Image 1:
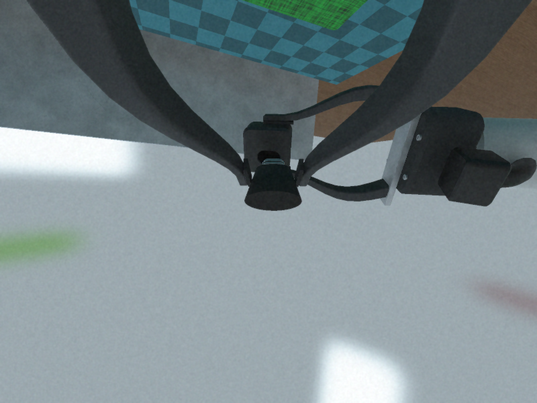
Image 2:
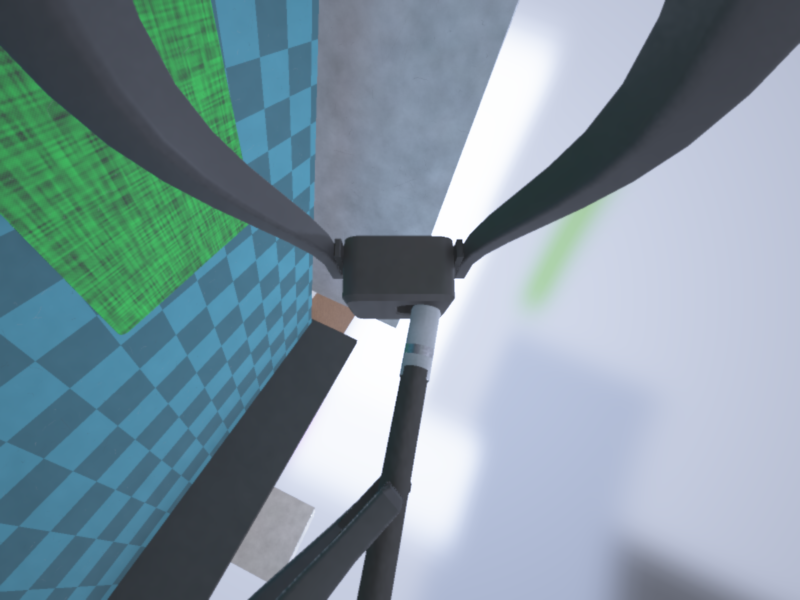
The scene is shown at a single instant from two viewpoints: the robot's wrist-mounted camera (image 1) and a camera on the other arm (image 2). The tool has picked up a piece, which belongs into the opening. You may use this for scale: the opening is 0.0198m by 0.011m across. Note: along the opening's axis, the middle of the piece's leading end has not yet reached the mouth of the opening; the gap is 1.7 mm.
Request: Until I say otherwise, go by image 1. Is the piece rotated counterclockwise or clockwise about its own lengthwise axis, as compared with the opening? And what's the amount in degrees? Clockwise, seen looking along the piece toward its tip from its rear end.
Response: Counterclockwise, 1°

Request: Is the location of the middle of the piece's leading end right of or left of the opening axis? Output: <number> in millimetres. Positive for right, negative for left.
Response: 5.9

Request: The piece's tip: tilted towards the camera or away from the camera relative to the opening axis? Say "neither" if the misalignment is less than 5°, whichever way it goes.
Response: Away

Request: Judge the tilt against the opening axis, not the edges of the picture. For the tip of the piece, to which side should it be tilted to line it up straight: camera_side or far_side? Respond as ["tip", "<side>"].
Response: ["tip", "camera_side"]

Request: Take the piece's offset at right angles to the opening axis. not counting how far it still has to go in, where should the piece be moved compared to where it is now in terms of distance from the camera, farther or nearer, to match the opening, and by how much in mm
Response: nearer, 4.3 mm

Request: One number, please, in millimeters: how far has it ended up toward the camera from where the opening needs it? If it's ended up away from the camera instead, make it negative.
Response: -4.3 mm

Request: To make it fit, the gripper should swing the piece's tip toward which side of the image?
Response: Right

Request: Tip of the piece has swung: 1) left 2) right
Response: 1

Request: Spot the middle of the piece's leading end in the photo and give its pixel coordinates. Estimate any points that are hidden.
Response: (273, 164)

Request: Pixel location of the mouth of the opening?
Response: (268, 157)

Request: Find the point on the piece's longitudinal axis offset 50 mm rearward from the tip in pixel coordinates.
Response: (273, 177)

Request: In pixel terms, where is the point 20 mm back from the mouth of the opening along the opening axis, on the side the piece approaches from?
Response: (265, 165)

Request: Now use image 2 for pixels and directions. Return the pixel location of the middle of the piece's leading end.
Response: (425, 312)

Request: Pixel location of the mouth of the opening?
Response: (410, 310)

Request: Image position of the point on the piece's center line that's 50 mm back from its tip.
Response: (400, 453)

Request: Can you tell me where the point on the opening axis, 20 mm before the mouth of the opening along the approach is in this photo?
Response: (411, 361)

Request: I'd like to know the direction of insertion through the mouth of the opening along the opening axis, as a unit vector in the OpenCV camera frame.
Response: [0.00, -0.97, 0.23]

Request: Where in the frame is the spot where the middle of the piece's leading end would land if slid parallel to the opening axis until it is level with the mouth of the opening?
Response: (425, 308)

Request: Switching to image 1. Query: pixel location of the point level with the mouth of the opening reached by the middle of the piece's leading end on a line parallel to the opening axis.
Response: (273, 163)

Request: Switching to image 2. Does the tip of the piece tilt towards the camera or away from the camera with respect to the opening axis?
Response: Away

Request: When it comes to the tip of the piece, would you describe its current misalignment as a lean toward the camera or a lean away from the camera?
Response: Away
